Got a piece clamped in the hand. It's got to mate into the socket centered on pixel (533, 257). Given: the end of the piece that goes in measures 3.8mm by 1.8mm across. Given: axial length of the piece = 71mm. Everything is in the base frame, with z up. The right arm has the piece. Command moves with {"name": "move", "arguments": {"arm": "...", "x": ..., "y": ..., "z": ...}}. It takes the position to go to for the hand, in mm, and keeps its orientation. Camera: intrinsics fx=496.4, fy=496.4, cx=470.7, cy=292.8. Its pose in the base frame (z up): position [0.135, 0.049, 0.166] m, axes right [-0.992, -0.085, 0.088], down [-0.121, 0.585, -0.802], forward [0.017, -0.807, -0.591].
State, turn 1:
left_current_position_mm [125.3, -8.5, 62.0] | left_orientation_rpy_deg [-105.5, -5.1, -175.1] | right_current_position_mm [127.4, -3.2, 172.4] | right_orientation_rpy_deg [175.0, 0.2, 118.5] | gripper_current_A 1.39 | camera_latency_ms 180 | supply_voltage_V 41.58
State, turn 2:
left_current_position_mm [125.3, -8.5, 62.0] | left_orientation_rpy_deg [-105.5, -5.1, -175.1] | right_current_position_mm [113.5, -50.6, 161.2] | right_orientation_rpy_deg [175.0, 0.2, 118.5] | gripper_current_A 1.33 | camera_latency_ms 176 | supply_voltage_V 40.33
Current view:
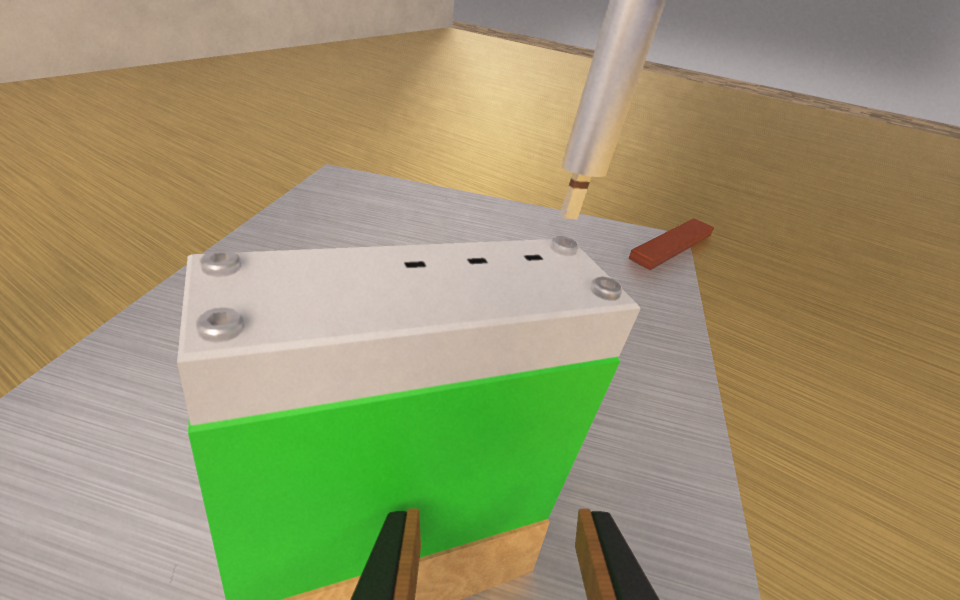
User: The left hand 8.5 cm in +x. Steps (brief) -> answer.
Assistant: Now at [125.3, -8.5, 62.0]
Move by [85.0, 0.0, 0.0]
x: 125.3 + 85.0 = 210.3
y: -8.5 + 0.0 = -8.5
z: 62.0 + 0.0 = 62.0
So: {"name": "move", "arguments": {"arm": "left", "x": 210.3, "y": -8.5, "z": 62.0}}
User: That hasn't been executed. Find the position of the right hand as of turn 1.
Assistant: [127.4, -3.2, 172.4]
